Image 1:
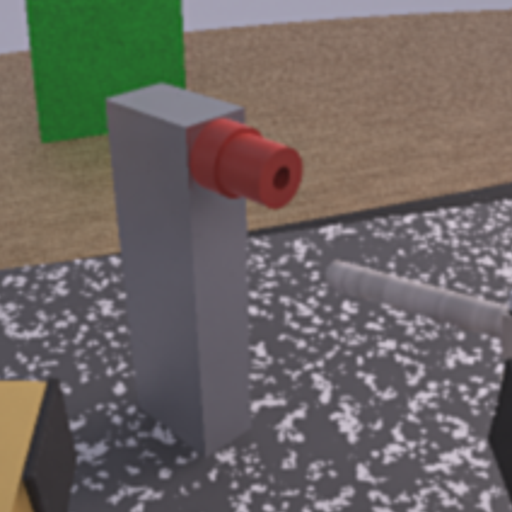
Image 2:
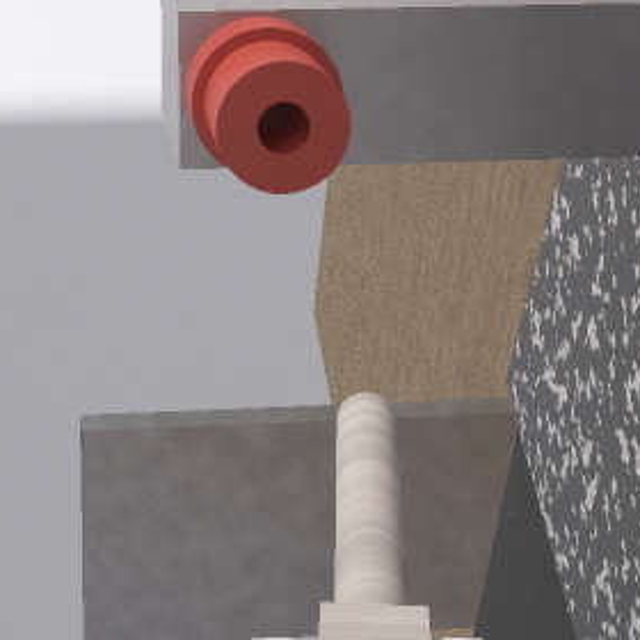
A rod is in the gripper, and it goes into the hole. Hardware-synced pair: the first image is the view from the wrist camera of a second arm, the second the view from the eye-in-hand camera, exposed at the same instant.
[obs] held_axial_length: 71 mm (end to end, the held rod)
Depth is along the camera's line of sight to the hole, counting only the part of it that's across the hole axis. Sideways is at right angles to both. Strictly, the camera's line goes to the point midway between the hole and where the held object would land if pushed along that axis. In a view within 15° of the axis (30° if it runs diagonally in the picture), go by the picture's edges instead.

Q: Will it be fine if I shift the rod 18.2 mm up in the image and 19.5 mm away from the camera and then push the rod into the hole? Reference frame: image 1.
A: No. Tilt the rod's tail end 7 deg down in the image and 8 deg away from the camera, pivoting on its tip. Then make that move, and slide it straight in.
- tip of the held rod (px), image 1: (334, 274)
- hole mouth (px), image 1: (281, 178)
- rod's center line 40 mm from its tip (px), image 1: (474, 314)
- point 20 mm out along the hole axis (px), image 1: (334, 198)
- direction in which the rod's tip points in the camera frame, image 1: [-0.65, -0.13, 0.75]
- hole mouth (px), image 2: (283, 128)
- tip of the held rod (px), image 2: (365, 418)
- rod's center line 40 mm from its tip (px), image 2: (371, 595)
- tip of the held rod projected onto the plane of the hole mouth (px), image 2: (311, 305)
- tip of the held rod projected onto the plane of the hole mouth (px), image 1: (216, 220)
